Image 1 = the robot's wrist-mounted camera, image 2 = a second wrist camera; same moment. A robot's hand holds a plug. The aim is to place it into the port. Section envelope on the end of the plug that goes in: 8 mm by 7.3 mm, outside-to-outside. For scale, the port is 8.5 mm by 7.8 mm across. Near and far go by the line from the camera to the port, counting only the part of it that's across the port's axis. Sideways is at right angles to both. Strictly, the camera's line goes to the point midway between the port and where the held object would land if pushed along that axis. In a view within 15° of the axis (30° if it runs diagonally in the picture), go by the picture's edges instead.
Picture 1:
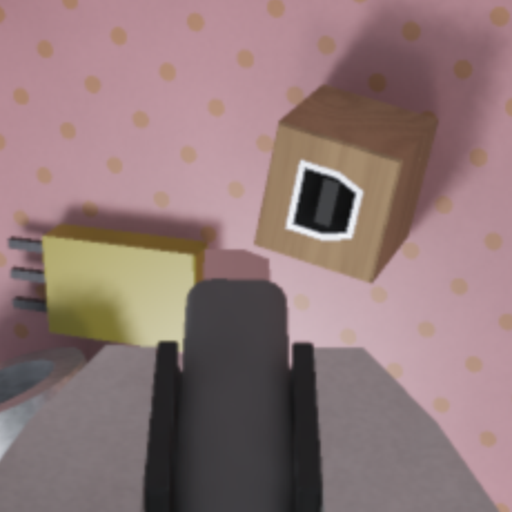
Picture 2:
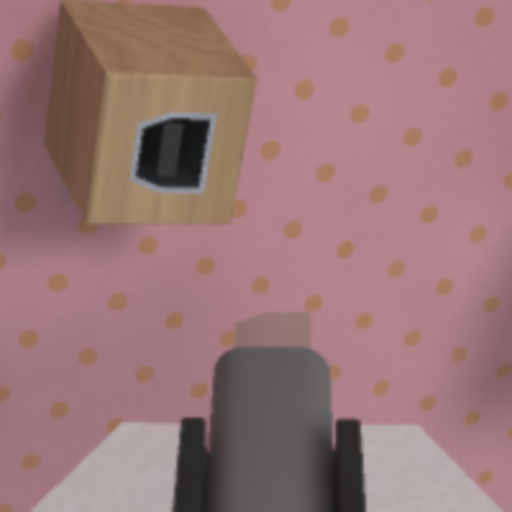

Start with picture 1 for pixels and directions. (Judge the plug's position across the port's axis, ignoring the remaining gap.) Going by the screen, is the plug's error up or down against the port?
The error is up on the screen.
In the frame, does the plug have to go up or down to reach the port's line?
It has to go down in the frame.
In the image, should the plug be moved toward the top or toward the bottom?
Bottom
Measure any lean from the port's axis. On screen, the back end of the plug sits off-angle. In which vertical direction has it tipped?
Down
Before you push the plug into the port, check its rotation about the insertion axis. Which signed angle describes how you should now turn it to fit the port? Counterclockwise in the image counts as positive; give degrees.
-10°
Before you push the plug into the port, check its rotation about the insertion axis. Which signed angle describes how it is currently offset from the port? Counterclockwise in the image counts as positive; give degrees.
+10°
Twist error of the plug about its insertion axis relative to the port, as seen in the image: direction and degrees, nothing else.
counterclockwise 10°
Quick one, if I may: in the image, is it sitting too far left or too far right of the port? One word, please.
right
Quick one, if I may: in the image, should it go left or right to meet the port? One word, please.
left
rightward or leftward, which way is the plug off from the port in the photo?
rightward
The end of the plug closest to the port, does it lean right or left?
It leans left.
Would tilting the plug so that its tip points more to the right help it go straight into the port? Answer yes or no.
yes
